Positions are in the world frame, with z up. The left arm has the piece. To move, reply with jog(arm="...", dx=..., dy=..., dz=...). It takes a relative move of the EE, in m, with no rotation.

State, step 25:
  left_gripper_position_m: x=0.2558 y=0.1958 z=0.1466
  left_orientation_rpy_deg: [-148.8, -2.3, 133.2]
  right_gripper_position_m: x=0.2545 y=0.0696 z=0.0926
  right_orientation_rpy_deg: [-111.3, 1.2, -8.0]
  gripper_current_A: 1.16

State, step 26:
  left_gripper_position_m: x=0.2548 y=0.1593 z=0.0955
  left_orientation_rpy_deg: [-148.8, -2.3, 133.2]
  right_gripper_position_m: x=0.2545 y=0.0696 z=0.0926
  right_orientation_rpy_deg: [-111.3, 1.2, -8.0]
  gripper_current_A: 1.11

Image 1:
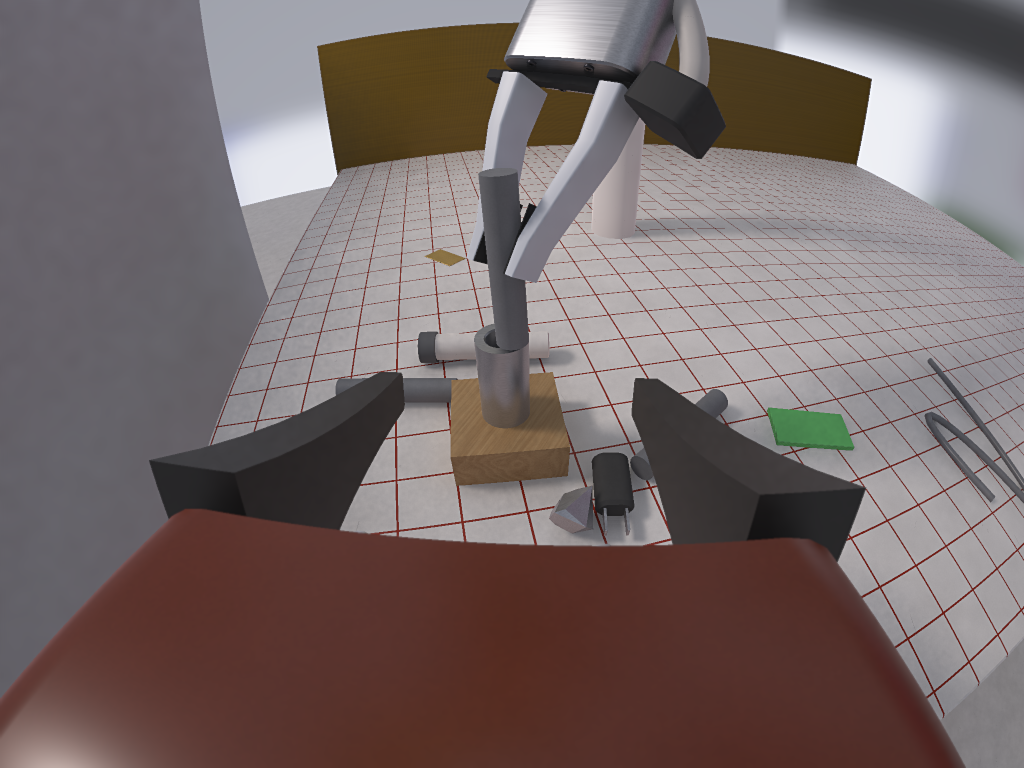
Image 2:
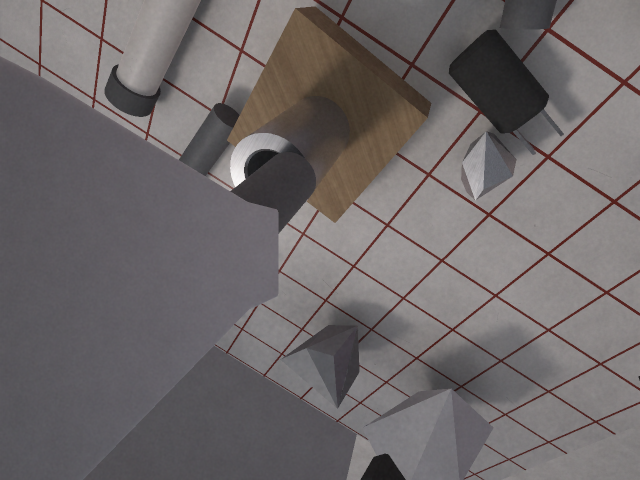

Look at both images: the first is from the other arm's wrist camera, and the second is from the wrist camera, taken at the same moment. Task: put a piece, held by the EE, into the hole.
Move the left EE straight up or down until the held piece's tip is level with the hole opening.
jog(arm="left", dx=0.0000, dy=0.0000, dz=-0.0015)
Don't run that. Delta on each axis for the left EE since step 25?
x=-0.0010 y=-0.0365 z=-0.0511
